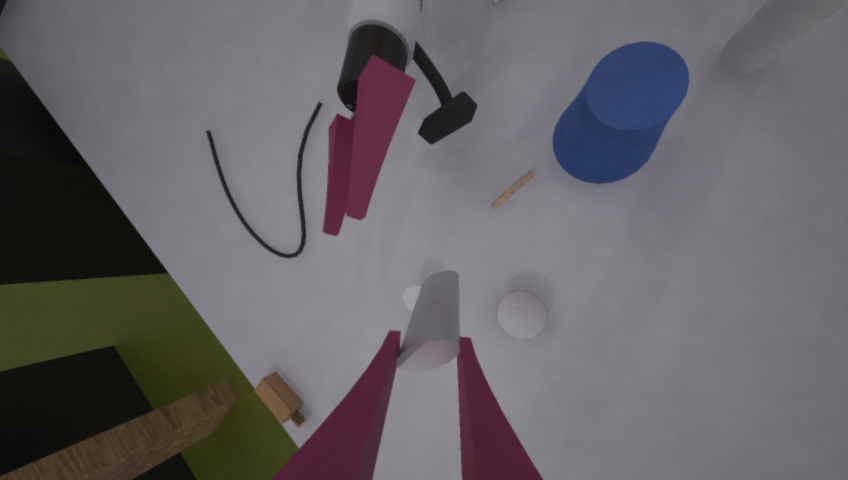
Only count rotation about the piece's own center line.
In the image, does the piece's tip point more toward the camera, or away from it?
away
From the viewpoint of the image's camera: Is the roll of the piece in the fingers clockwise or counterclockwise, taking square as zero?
counterclockwise
